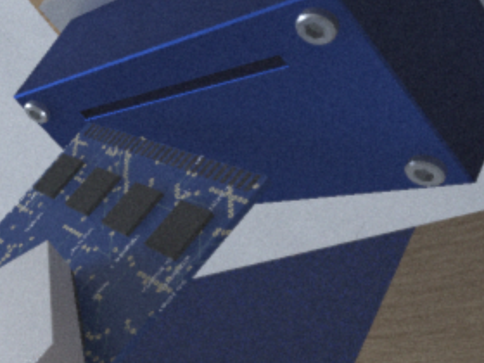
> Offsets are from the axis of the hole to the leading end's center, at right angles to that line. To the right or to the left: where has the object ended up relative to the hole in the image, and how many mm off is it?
To the right, 6 mm

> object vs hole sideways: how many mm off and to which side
6 mm, right

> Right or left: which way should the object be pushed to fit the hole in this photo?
It should be pushed to the left.

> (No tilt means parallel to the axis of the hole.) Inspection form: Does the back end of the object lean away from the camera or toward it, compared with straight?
The back end leans 16° away from the camera.

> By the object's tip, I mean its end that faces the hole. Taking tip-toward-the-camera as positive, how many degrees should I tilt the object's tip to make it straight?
-16 degrees

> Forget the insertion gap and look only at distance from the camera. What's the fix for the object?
Move it away from the camera.

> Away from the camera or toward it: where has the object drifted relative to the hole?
Toward it

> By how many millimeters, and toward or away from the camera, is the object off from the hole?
3 mm toward the camera.

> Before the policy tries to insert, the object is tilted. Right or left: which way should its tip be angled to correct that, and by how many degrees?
Left, 8 degrees
